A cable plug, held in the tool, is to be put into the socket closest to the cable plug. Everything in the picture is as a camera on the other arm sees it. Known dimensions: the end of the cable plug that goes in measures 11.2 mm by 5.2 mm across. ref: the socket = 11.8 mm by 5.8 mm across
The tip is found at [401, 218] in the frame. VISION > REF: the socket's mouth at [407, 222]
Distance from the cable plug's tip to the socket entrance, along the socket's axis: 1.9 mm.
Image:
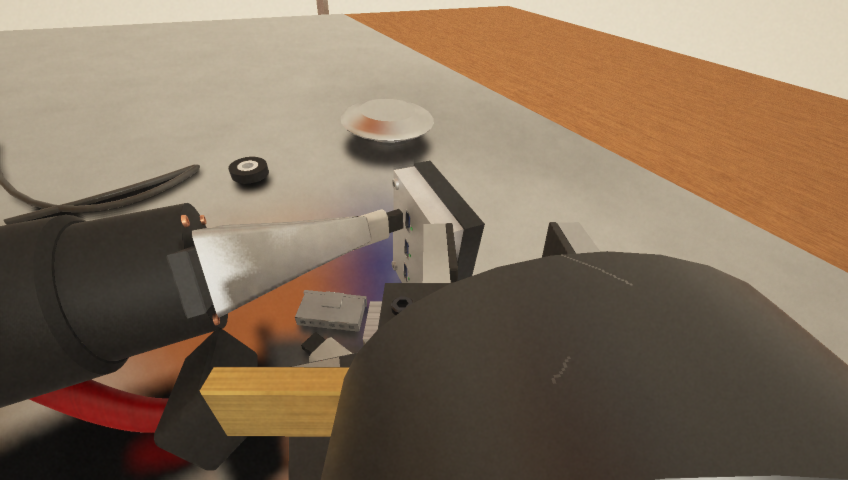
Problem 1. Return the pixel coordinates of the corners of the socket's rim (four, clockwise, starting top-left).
[406, 210], [410, 217], [409, 233], [405, 227]

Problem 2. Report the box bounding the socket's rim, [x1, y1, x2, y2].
[405, 210, 410, 233]

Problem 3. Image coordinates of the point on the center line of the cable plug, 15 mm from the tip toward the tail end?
[376, 226]

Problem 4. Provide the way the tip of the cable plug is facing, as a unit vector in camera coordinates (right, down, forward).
[0.87, -0.32, 0.39]

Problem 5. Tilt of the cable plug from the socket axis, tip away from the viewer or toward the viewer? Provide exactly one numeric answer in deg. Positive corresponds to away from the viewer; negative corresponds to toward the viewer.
4

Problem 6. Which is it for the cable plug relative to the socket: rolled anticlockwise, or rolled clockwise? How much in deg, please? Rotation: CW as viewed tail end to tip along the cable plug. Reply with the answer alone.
anticlockwise, 5°

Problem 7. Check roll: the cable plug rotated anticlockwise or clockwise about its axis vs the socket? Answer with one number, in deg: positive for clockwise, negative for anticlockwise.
-5

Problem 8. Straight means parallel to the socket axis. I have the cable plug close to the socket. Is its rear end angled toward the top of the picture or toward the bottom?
Bottom

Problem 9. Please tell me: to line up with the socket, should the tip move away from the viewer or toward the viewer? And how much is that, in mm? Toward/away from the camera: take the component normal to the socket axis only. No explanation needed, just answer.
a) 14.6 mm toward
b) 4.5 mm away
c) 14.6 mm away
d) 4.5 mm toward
d

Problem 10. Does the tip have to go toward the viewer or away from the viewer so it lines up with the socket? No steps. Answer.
toward

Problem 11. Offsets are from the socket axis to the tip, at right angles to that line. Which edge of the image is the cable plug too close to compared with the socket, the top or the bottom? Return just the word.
top

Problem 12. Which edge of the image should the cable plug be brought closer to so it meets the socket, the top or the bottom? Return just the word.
bottom

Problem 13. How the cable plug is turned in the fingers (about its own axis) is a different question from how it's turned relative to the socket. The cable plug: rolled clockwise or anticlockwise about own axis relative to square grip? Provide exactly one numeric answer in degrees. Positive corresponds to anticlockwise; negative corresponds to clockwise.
-32

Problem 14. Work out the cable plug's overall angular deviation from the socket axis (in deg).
6°
